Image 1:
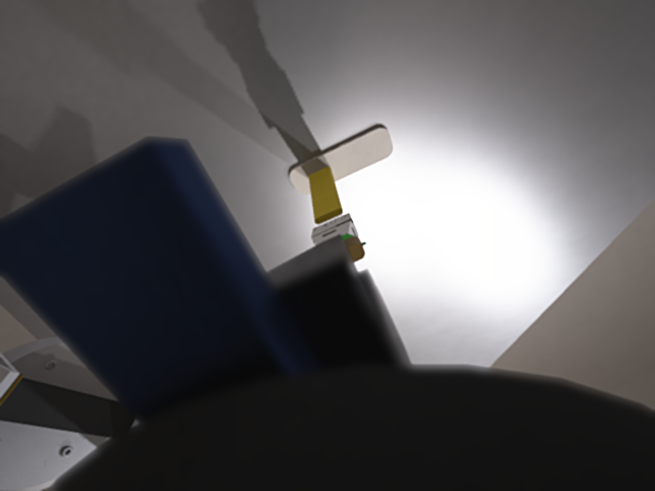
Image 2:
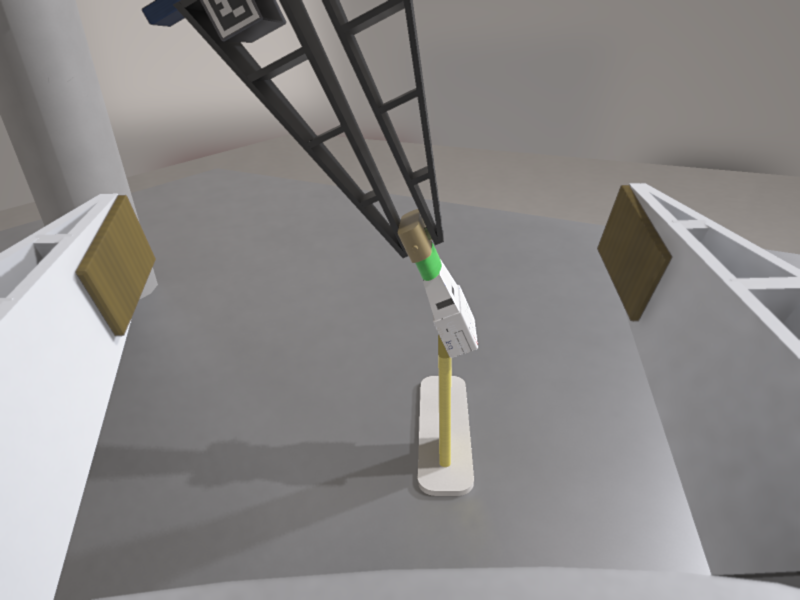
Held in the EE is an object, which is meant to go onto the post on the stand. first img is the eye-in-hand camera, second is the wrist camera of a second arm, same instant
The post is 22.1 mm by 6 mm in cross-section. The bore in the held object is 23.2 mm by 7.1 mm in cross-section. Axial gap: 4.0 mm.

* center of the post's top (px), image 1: (328, 216)
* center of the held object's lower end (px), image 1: (334, 228)
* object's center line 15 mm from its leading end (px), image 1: (335, 234)
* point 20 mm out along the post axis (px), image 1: (332, 233)
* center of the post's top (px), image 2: (444, 345)
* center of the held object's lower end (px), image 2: (462, 337)
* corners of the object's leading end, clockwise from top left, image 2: (449, 327), (474, 318), (478, 349), (450, 358)
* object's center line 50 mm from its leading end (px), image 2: (419, 244)
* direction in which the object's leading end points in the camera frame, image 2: [0.41, 0.83, 0.37]
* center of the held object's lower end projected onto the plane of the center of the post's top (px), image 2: (462, 344)
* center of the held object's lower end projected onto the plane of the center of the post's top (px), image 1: (333, 225)

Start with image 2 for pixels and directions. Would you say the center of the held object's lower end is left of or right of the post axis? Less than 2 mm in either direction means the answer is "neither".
right

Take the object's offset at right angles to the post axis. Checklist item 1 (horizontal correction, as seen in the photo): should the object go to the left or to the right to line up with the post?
Left

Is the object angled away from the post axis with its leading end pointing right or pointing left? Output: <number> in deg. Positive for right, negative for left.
22

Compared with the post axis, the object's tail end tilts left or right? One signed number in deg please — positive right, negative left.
-22

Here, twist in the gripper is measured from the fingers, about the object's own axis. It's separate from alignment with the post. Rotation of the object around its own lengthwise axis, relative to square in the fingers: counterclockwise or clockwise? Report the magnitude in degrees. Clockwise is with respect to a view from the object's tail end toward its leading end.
0 deg

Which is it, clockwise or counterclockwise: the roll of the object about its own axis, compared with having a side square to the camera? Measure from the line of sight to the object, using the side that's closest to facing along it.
clockwise

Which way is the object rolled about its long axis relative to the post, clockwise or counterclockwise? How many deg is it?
0 deg
